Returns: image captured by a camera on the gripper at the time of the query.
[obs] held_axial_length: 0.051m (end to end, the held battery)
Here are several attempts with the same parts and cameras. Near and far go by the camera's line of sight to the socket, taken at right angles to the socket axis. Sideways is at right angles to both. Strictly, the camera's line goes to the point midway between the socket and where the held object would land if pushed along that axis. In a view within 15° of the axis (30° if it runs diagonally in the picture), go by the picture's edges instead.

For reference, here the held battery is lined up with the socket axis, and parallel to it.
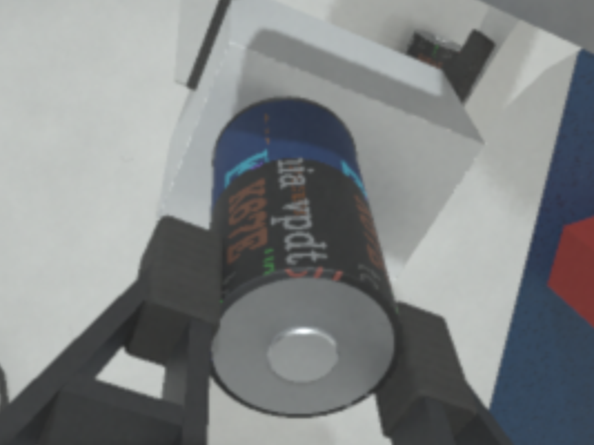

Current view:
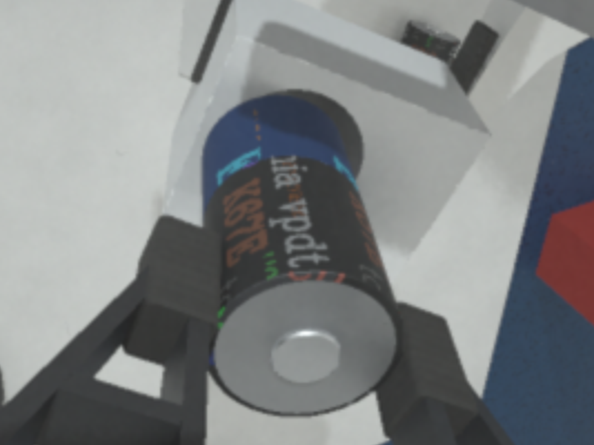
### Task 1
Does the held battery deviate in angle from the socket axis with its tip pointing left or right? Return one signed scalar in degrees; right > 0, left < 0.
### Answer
-2

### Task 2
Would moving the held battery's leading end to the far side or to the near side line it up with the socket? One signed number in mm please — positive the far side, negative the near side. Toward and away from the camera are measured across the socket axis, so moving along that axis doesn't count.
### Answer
+1

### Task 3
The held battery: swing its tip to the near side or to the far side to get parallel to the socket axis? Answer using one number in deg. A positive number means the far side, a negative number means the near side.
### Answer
+1
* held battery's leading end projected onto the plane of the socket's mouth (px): (272, 157)

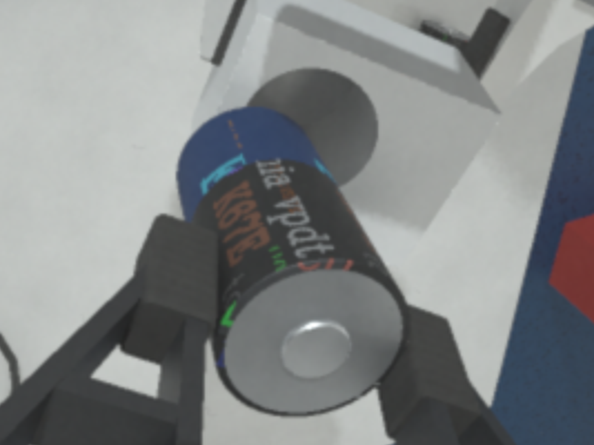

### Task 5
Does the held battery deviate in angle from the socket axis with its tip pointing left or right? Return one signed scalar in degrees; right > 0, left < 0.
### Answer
-10

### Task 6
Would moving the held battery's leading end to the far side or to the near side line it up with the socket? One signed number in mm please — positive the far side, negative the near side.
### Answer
-2

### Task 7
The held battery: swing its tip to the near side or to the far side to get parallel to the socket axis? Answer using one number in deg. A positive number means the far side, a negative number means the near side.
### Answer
-1
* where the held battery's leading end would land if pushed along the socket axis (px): (246, 151)

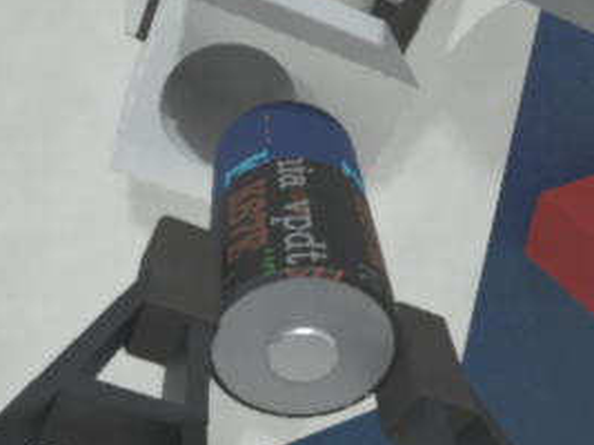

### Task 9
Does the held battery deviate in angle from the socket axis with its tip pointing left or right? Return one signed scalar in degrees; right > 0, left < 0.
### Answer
+1

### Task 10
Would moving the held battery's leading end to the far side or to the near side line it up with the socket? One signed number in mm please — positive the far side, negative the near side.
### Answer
-6

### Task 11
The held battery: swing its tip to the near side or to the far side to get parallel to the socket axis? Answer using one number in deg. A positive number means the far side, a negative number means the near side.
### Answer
-2
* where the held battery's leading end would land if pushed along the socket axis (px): (279, 134)

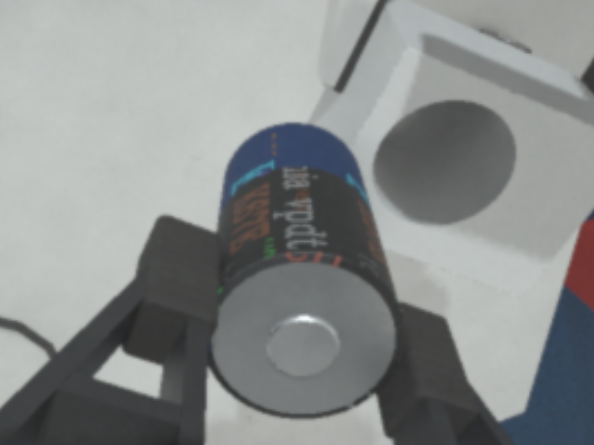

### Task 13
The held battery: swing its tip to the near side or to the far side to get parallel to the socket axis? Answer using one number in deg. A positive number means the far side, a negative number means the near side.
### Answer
-7
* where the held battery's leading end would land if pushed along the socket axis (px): (291, 179)

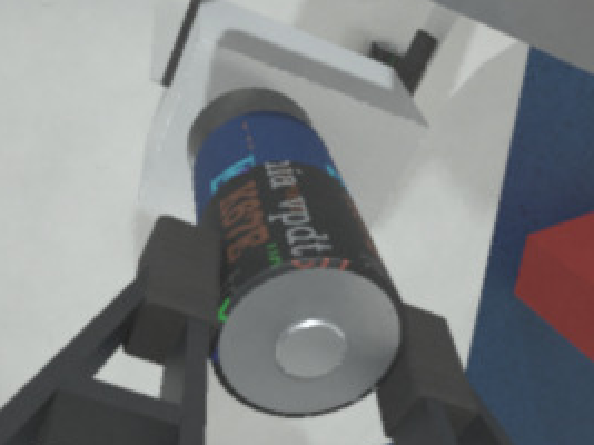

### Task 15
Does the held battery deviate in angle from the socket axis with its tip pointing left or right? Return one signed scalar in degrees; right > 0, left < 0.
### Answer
-3

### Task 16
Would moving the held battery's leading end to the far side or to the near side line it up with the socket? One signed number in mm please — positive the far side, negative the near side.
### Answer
+2

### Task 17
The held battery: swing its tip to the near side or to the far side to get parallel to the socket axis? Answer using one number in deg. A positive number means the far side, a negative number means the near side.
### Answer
-1
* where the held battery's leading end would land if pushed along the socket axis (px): (256, 140)

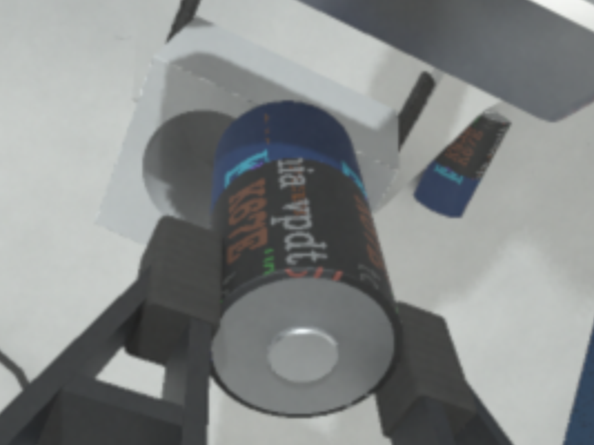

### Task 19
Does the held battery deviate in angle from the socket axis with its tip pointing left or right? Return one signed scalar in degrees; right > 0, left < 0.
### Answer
-11

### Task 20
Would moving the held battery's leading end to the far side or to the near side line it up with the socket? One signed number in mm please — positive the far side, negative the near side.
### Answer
+11

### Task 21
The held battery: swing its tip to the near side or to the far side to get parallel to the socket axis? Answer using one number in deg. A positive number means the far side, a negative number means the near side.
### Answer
+2
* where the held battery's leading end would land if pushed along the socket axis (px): (287, 156)

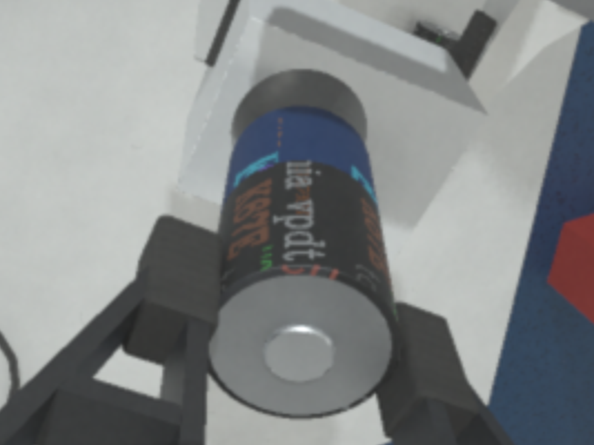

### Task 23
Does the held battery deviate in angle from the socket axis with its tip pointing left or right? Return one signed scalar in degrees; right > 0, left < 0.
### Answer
+3

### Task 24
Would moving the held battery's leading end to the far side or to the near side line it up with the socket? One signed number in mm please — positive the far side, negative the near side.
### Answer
-2

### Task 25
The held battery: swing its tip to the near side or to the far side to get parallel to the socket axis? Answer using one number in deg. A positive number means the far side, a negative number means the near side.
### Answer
-2
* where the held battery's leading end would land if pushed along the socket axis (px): (295, 142)
